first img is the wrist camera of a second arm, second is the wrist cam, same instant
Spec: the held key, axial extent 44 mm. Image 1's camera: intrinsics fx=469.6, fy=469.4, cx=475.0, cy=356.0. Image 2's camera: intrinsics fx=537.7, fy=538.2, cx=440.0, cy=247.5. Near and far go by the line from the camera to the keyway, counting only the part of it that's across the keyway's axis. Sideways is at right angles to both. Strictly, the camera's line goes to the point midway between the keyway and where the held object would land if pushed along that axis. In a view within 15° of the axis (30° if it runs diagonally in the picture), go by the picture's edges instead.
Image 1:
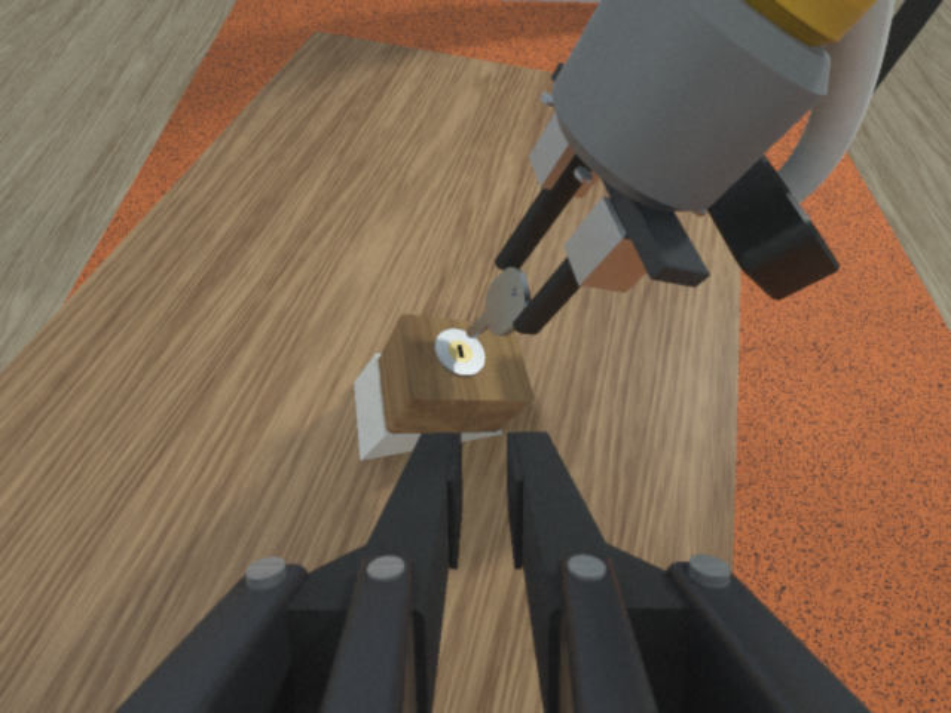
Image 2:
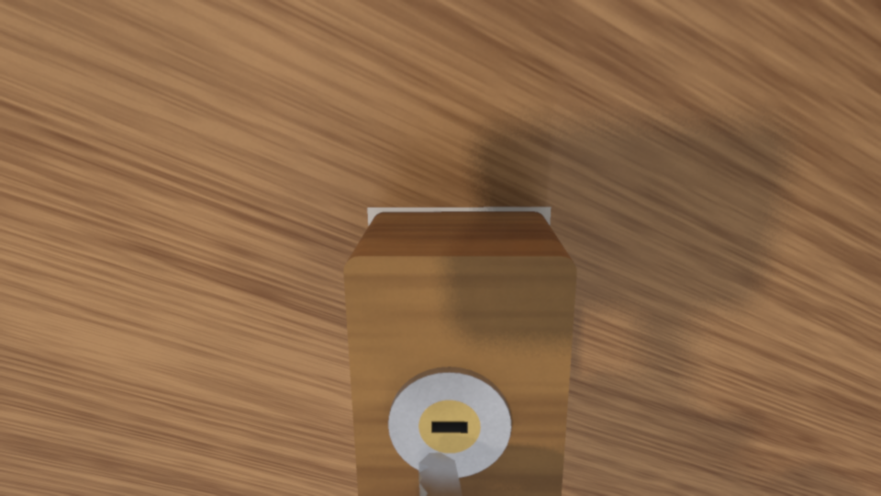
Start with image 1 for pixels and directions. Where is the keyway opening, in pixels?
x=460, y=351

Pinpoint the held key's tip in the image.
x=468, y=334

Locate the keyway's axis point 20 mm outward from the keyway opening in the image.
x=478, y=327

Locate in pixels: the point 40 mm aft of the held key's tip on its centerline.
x=519, y=291

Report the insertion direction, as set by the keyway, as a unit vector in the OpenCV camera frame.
[-0.42, 0.52, 0.74]

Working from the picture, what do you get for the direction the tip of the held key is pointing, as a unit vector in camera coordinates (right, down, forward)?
[-0.53, 0.41, 0.75]

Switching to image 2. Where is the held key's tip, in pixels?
x=434, y=458

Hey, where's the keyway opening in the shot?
x=449, y=427

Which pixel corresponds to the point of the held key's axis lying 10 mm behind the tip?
x=439, y=491

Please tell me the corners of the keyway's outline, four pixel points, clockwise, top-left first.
x=431, y=420, x=467, y=421, x=467, y=433, x=431, y=432

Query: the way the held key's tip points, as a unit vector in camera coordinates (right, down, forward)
[-0.10, -0.19, 0.98]

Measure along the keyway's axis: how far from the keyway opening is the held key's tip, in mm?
10.1 mm

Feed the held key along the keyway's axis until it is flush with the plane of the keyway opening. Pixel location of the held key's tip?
x=436, y=426

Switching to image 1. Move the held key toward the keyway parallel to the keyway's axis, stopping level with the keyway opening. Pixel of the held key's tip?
x=459, y=346

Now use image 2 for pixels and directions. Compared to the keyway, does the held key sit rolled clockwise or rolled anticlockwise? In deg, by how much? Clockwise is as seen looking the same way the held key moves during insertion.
0.0 deg

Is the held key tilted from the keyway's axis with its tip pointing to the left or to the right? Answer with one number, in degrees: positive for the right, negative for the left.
-6.9

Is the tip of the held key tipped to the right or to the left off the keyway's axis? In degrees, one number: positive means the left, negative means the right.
6.9

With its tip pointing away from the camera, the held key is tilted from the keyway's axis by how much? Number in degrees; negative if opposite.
6.2

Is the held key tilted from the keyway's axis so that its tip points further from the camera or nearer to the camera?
Further

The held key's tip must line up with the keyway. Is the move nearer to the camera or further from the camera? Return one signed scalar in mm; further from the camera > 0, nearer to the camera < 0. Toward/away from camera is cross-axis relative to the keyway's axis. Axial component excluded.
0.1
